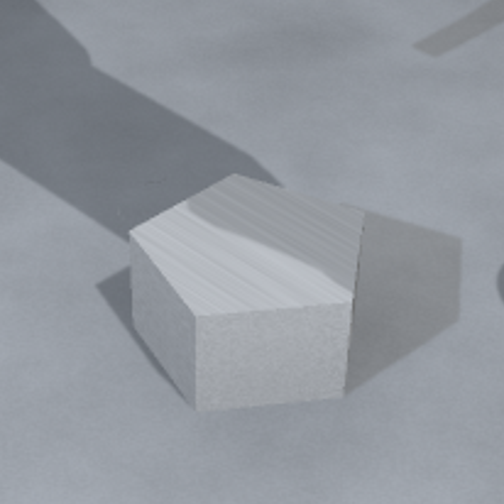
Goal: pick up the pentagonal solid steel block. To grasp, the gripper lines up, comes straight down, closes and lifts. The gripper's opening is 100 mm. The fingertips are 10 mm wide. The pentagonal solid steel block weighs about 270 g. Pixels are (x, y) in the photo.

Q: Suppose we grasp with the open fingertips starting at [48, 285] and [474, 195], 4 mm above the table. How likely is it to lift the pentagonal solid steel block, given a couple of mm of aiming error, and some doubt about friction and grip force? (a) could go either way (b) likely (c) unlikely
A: c
